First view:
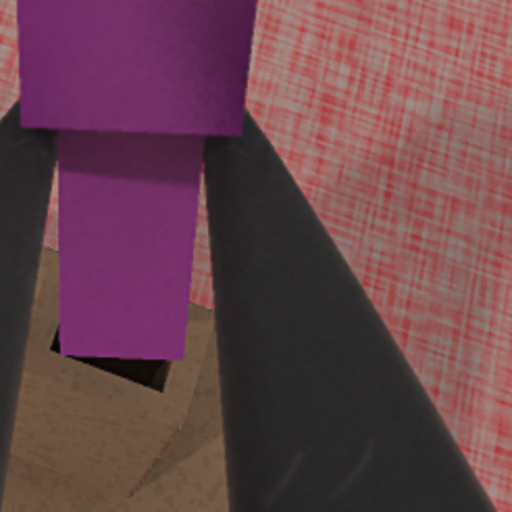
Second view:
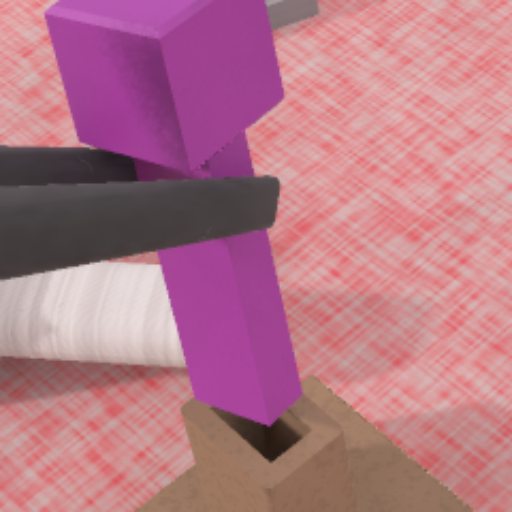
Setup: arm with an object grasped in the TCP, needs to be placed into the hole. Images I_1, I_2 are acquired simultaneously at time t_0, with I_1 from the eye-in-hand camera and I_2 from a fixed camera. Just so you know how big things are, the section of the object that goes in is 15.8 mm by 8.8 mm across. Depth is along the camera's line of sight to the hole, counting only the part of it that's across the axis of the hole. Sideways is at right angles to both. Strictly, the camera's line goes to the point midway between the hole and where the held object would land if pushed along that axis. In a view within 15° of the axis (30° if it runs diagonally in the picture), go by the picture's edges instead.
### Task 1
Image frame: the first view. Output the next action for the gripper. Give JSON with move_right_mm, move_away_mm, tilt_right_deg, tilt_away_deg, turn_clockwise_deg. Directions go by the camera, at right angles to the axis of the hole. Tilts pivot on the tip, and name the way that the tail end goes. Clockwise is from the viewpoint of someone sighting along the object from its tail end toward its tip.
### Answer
{"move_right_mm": -0.2, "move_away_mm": 1.2, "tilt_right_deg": 14, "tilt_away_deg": -5, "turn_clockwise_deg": 14}
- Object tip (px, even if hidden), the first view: (122, 331)
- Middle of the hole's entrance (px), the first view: (116, 341)
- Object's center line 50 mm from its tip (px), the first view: (133, 75)
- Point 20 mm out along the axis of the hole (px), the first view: (148, 281)
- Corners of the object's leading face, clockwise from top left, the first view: (70, 306), (177, 311), (176, 358), (66, 353)
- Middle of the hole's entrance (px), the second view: (260, 419)
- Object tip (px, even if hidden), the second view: (249, 400)
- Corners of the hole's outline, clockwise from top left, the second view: (209, 408), (251, 376), (312, 430), (270, 463)
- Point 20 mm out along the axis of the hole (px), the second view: (243, 344)
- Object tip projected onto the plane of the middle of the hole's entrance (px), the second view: (255, 423)
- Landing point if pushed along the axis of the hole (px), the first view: (113, 349)
